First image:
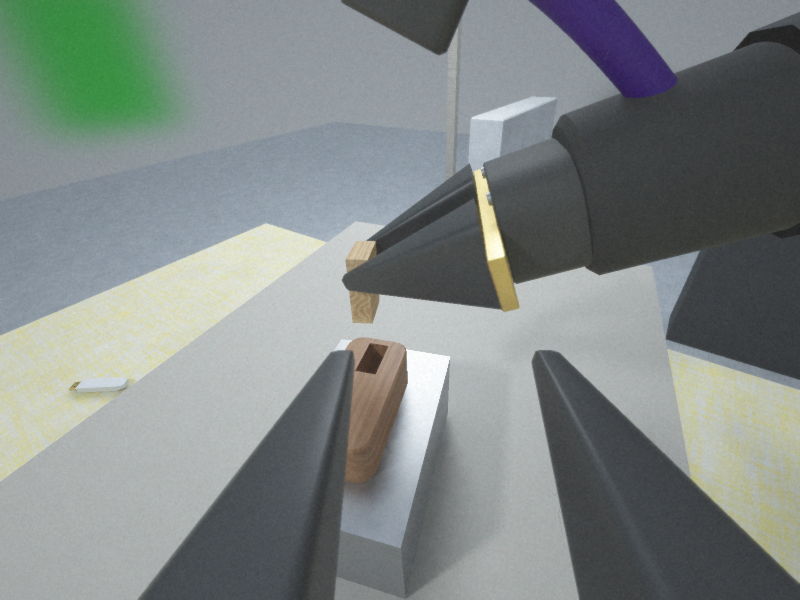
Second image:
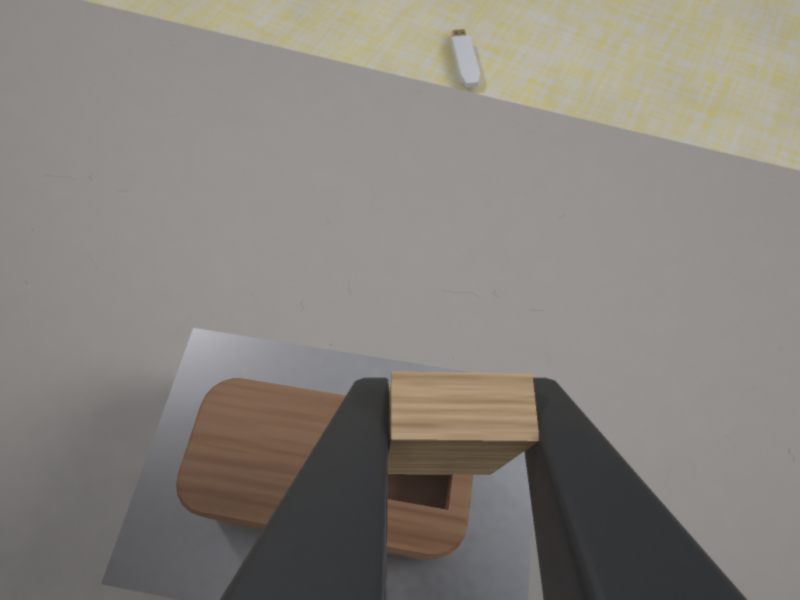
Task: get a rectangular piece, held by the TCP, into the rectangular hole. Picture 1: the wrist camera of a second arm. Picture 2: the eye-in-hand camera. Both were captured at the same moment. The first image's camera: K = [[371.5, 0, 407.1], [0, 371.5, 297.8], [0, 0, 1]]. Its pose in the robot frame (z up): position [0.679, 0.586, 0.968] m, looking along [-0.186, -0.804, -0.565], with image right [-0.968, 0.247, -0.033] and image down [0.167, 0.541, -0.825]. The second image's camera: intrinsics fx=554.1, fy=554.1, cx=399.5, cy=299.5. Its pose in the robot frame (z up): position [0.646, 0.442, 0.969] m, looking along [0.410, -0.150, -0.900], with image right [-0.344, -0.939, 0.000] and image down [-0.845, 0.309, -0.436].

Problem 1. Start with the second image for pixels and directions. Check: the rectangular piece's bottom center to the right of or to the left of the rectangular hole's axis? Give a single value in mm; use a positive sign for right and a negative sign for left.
6.2

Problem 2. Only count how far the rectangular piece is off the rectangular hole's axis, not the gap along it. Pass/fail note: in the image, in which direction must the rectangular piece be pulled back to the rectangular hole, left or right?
Left

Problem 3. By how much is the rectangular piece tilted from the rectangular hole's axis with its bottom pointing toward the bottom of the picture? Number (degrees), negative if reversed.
-1

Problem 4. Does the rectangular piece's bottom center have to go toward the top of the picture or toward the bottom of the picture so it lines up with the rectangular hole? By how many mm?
1.8 mm down

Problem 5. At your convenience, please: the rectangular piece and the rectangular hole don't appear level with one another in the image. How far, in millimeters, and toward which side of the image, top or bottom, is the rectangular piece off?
Toward the top, 1.8 mm

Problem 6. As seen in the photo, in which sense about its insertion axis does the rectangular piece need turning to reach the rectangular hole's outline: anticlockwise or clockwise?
clockwise

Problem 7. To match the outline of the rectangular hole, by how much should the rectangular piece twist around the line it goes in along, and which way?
Clockwise, 10°.
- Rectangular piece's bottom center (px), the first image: (366, 311)
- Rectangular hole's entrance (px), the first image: (372, 357)
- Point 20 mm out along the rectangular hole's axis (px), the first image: (369, 329)
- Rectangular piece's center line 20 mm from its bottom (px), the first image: (363, 277)
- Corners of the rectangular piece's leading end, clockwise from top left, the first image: (361, 300), (379, 301), (372, 323), (352, 322)
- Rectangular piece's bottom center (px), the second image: (437, 448)
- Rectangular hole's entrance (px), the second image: (405, 477)
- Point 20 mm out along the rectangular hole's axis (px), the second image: (406, 463)
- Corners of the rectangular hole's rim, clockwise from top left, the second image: (365, 446), (454, 462), (448, 510), (356, 493)
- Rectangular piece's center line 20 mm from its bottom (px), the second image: (450, 427)
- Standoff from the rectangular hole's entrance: 27.3 mm
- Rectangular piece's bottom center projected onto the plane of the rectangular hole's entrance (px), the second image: (430, 470)
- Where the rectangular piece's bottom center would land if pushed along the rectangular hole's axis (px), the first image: (371, 350)
